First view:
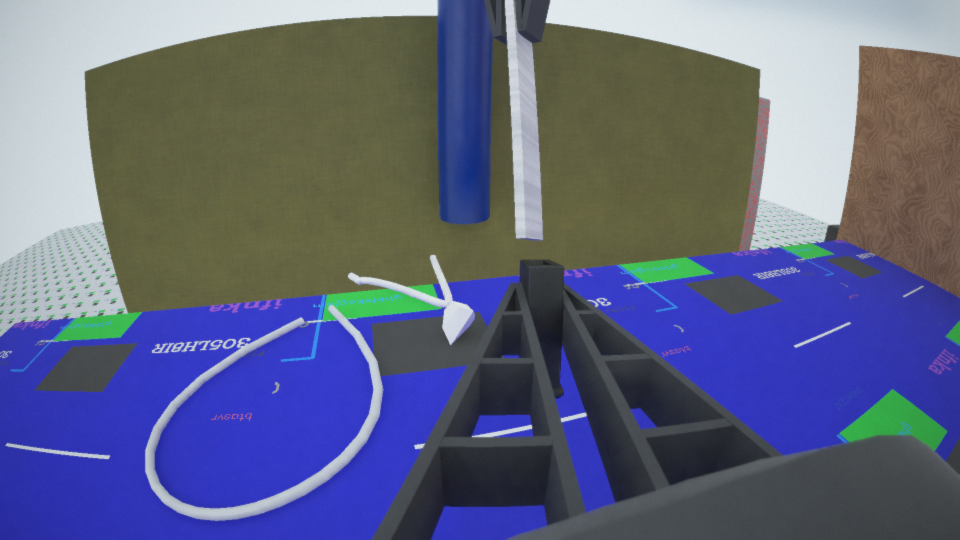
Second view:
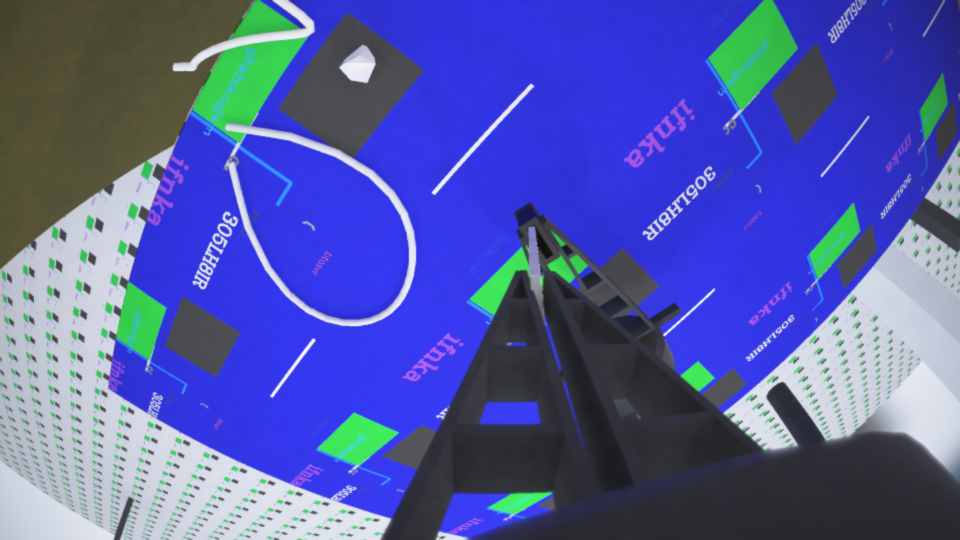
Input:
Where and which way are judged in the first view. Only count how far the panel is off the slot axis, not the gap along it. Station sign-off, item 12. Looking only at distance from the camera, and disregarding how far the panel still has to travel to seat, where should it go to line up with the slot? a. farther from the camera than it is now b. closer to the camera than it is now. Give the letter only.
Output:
b
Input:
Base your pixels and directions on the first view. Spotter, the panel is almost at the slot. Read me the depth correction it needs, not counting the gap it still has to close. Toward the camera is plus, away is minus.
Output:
+2 mm
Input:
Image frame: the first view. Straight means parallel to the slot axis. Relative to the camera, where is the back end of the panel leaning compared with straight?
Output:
Away from the camera
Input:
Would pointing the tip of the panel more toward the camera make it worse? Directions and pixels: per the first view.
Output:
Yes
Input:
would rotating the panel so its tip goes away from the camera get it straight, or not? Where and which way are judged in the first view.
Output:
yes
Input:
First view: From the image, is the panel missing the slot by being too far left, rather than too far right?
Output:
Yes
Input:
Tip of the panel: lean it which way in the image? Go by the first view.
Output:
Left
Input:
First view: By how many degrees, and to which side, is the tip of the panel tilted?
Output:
2° to the right
